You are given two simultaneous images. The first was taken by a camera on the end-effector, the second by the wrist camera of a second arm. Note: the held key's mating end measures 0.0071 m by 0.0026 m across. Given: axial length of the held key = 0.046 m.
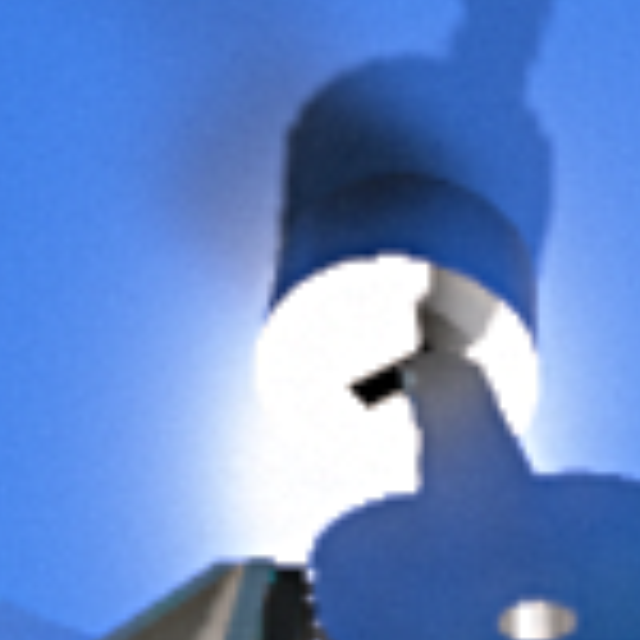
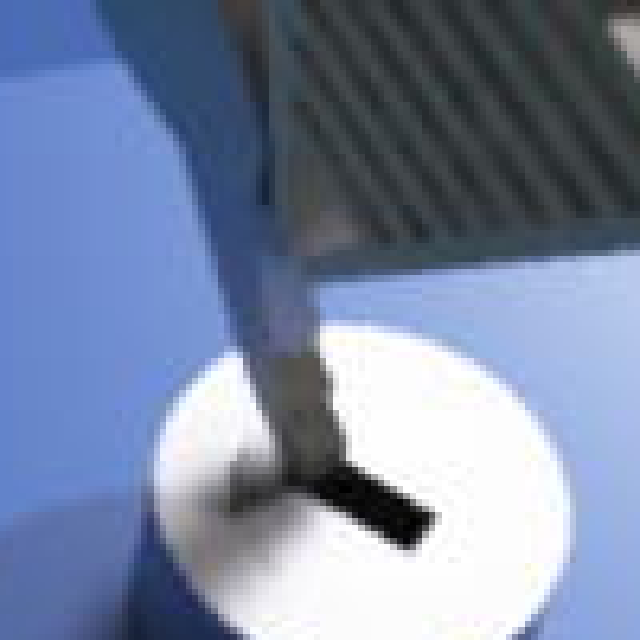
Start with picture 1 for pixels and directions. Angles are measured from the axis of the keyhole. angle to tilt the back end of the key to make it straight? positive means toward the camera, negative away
-15.6°
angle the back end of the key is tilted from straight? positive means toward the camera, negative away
+15.6°
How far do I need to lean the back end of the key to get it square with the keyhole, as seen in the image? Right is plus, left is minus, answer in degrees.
-9.4°
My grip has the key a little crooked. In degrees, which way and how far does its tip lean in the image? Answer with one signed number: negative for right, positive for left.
9.4°
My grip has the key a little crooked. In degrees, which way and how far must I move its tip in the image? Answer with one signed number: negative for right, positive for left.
-9.4°
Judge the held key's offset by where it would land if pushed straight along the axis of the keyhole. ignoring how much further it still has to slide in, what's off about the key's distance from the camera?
it's too close
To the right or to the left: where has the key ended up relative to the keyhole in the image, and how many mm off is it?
To the right, 2.3 mm
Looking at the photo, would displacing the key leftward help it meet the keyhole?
Yes
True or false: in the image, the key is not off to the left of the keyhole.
True
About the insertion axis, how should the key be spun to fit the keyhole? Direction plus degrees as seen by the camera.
CCW 30.2°
